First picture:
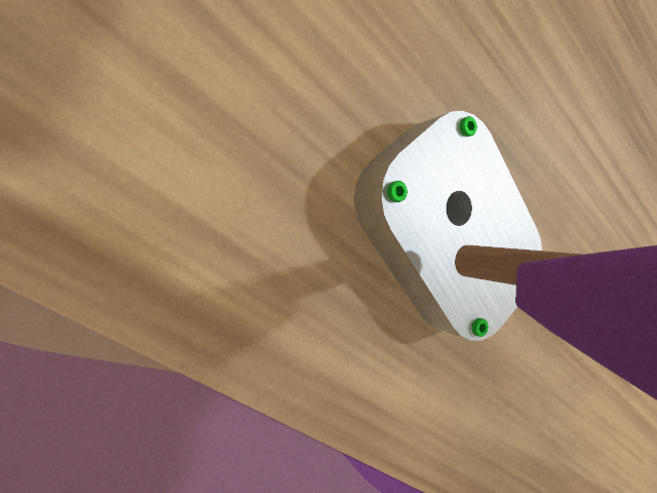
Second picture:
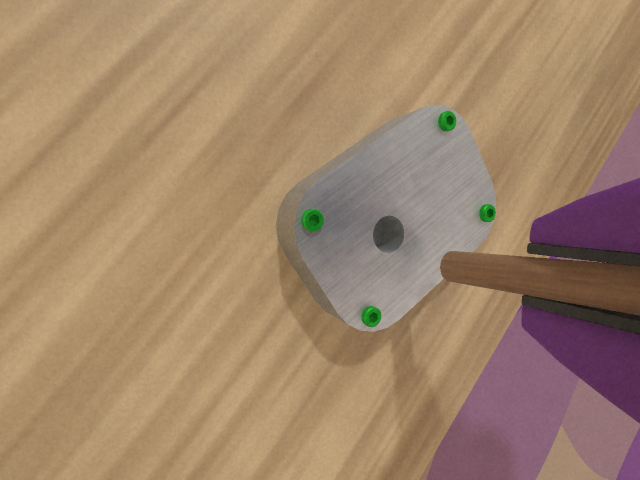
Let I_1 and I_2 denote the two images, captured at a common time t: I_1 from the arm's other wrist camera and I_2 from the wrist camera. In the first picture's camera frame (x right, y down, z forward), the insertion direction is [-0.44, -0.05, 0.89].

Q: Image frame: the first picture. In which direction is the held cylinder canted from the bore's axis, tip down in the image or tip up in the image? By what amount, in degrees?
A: up, 1°
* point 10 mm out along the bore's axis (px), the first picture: (497,206)
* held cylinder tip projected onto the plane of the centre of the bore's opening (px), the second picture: (426,261)
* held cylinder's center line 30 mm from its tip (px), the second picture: (627,288)
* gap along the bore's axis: 7.4 mm
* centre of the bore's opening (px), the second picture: (388,234)
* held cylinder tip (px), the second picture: (451,266)
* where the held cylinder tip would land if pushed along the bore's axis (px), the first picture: (439,257)
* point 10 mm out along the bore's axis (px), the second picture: (421,237)
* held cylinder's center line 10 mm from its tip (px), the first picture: (512,266)
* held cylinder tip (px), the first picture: (466,260)
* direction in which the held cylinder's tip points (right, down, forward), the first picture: [-0.48, -0.07, 0.87]

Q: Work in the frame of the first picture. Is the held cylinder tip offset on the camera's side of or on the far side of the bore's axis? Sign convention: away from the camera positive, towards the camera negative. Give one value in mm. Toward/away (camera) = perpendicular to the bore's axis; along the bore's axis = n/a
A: -5.1

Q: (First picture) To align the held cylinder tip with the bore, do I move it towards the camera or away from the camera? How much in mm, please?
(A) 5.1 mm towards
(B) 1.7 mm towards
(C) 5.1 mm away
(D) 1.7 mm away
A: C
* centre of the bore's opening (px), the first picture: (459,208)
